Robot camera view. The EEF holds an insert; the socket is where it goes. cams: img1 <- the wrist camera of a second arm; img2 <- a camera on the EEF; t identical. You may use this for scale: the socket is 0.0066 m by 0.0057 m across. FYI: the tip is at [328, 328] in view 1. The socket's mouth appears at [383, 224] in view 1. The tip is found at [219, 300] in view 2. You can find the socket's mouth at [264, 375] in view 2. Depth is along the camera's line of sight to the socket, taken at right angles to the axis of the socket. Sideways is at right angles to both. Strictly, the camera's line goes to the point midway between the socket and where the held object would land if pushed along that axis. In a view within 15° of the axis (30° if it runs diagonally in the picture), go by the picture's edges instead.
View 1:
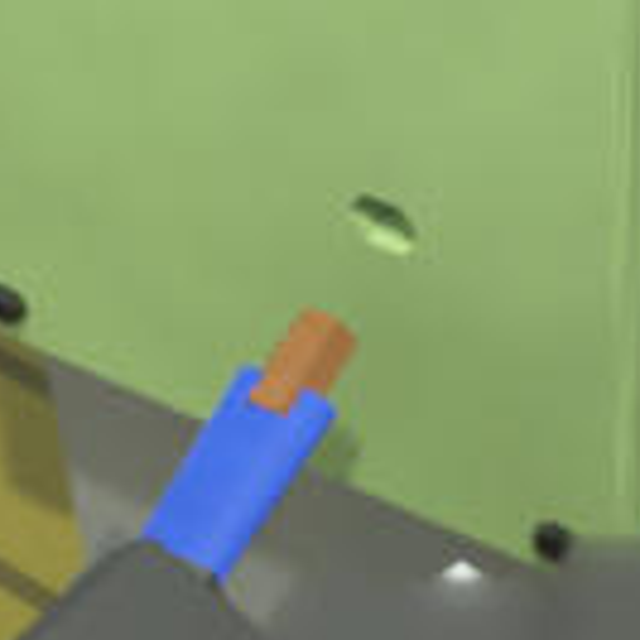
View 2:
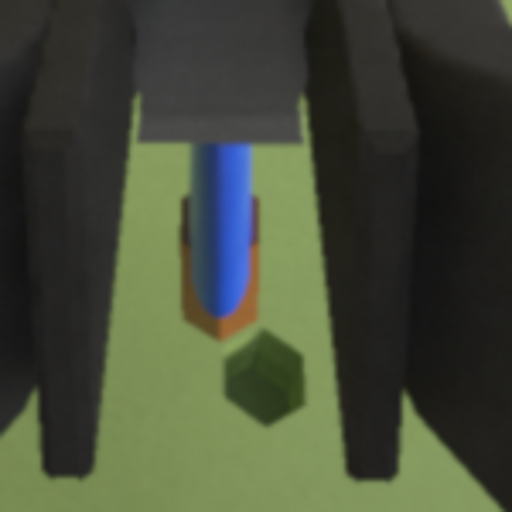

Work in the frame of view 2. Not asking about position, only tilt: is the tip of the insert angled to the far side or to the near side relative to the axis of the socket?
Far side
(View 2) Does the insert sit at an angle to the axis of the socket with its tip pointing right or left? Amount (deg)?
Right, 8°
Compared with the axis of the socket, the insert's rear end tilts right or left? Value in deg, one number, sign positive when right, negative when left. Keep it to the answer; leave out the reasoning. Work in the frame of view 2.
-8
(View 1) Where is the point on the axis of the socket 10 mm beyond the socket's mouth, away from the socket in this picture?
[316, 313]
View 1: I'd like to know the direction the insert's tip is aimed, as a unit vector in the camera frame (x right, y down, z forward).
[0.44, -0.74, 0.51]
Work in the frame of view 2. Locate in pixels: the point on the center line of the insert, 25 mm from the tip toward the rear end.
[220, 48]
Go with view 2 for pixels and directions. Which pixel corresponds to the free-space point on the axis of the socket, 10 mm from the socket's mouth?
[291, 297]
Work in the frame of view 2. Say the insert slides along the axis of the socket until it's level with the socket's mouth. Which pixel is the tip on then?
[202, 362]
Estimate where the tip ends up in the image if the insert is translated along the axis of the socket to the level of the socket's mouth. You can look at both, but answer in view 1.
[380, 258]
